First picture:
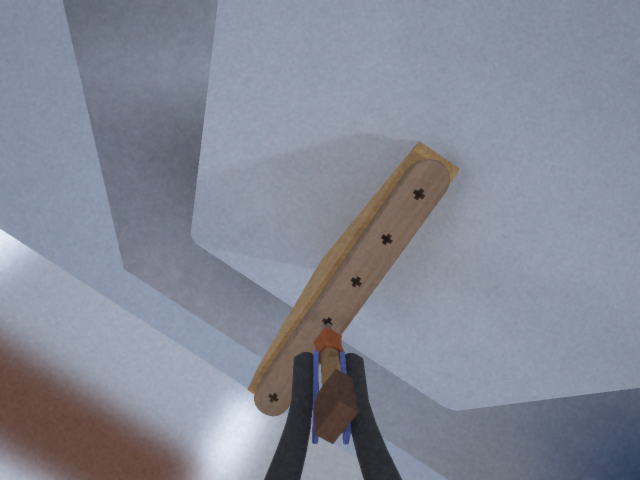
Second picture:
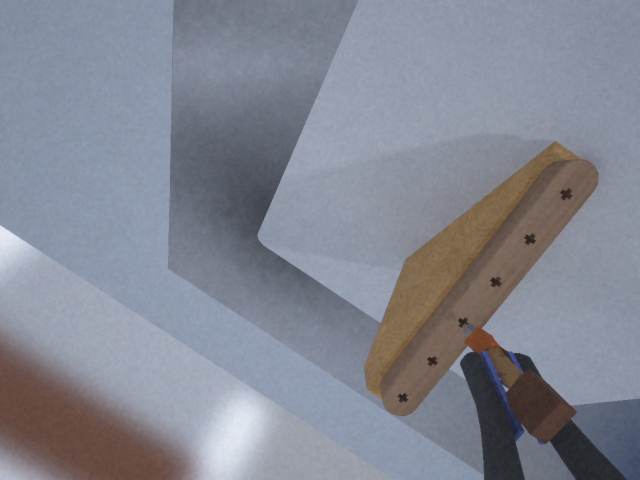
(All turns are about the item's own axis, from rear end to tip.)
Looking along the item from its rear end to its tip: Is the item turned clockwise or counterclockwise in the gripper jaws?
clockwise
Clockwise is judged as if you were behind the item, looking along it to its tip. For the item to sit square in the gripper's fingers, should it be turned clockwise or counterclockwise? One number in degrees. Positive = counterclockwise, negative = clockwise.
31
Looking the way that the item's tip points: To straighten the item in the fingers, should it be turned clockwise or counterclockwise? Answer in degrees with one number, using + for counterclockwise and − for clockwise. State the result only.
31
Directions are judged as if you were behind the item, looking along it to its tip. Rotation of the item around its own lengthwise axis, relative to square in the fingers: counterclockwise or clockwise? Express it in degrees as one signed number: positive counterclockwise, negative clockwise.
-31
